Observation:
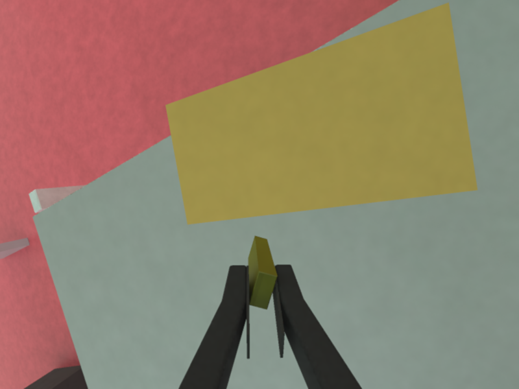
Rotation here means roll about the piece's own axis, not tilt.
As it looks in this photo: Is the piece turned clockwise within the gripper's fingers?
Yes
